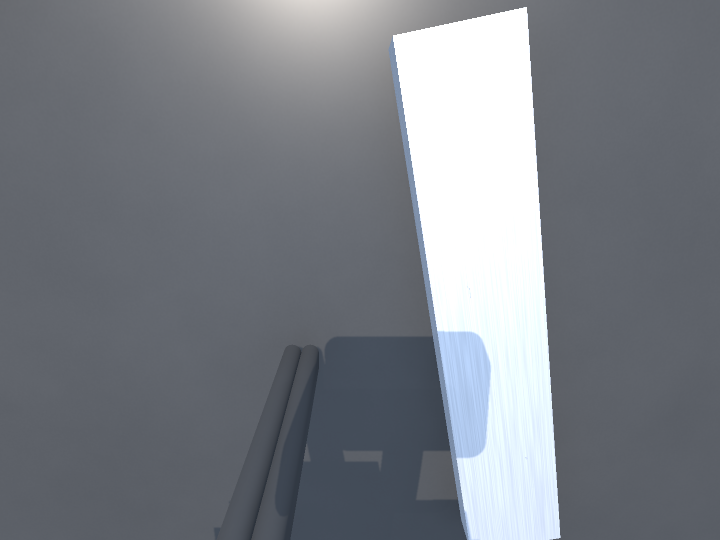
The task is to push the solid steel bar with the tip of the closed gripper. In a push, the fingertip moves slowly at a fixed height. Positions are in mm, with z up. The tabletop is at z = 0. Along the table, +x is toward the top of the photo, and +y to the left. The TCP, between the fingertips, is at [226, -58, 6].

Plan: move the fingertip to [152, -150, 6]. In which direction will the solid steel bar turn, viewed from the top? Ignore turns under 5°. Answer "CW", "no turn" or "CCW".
CCW

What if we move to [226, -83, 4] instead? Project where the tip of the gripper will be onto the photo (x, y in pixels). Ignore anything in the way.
[374, 355]

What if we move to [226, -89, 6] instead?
[390, 358]
